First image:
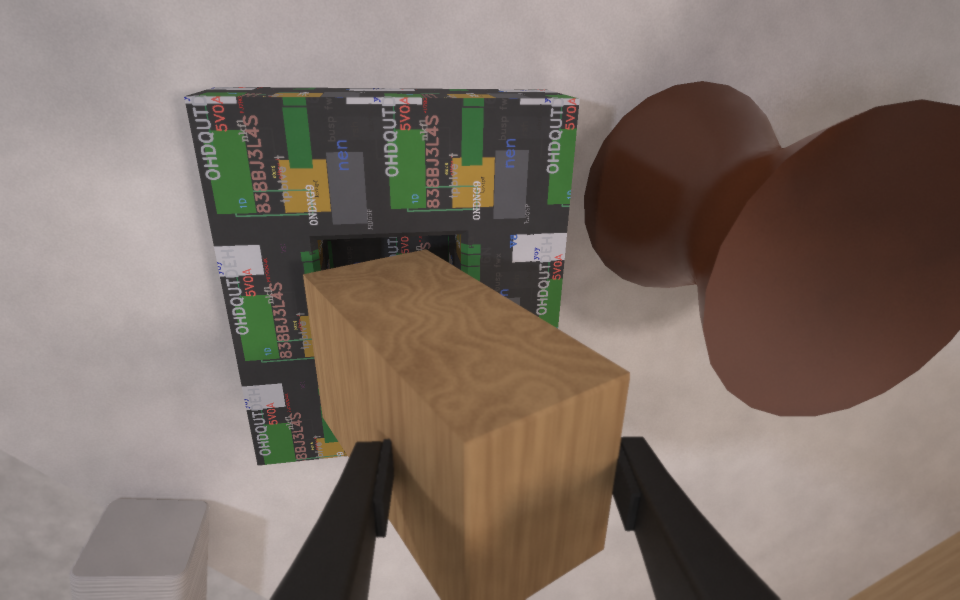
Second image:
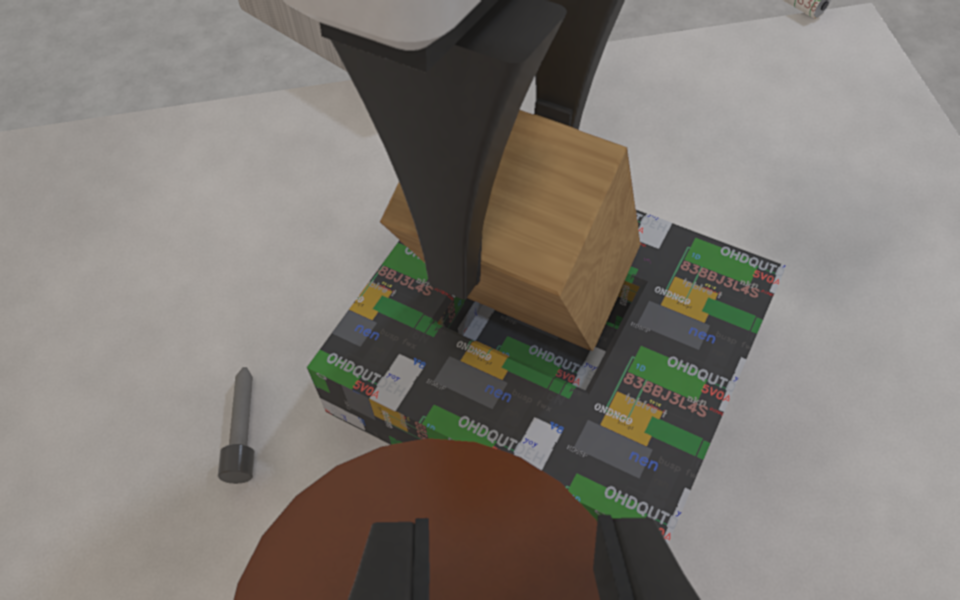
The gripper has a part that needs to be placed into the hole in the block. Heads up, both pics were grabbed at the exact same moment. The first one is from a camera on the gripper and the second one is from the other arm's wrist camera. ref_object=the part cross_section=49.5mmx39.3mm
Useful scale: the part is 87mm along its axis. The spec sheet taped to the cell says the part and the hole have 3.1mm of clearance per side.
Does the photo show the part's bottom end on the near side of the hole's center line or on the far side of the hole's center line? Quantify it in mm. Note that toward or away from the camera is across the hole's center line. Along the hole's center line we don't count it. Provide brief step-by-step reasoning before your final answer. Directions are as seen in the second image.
The second image: tip at (549, 270), hole at (539, 301)
The first image: tip at (373, 332), hole at (395, 317)
Let g be the gap along the axis, d the offset away from the second image's camera, and s the offset to the right in the second image
s ≈ 2.9 mm
In the second image it looks 10.8 mm out along the axis: 0.55 g + 0.84 d - 0.01 s = 10.8
In the first image it looks -7.4 mm across the axis (right is positive): -0.93 d - 0.37 s = -7.4
Solving: g = 9.3 mm, d = 6.8 mm
So: 6.8 mm to the far side

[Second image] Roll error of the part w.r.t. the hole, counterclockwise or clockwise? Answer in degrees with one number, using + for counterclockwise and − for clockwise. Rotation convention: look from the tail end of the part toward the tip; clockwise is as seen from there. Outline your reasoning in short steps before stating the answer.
Across its tip, its midline runs from (526, 320) to (571, 220)
Matched to the hole, that would run from (526, 320) to (572, 220)
So it's rolled about 0°
So: 0

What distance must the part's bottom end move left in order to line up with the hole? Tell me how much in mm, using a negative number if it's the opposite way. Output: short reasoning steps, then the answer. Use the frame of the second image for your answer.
Tip at (549, 270), hole at (539, 301)
Gap along the axis ≈ 9.3 mm
Pushed straight in, it lands at (548, 285)
Its miss has a component of 8.3 px right
Scale that way ≈ 2.9 px/mm
Offset = 8.3 / 2.9 = 2.9 mm
So: 2.9

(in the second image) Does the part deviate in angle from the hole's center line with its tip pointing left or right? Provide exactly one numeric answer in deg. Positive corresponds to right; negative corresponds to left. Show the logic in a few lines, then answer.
Tip at (549, 270)
50 mm back along its center line: (524, 228)
If it were straight, that would be at (554, 171)
The difference has a component of 26.6 px left
At about 3.49 px/mm, that's 26.6 / 3.49 = 7.6 mm
Its tail end leans asin(7.6 / 50) = 9° that way, so its tip points right
So: 9

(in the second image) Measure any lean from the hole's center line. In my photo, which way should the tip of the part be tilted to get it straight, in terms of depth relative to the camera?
Toward the camera

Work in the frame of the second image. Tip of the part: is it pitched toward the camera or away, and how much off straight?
Away, 22°

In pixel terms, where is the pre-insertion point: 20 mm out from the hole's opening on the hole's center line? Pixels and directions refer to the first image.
(398, 346)

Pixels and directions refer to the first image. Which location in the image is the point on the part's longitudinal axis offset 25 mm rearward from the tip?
(408, 367)

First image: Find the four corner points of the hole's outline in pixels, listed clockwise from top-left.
(316, 242), (462, 236), (461, 380), (333, 391)

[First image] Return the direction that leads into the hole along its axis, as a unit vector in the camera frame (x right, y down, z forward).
[-0.18, -0.42, 0.89]

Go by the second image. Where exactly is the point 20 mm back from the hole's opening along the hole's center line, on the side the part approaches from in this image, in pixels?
(540, 268)

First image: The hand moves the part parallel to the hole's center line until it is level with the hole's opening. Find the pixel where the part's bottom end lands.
(372, 319)

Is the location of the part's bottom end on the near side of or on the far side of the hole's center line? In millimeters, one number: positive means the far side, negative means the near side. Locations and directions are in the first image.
0.2

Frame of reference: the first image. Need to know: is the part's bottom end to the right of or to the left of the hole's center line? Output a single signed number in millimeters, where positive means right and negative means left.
-7.4

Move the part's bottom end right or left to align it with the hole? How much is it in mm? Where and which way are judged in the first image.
7.4 mm right
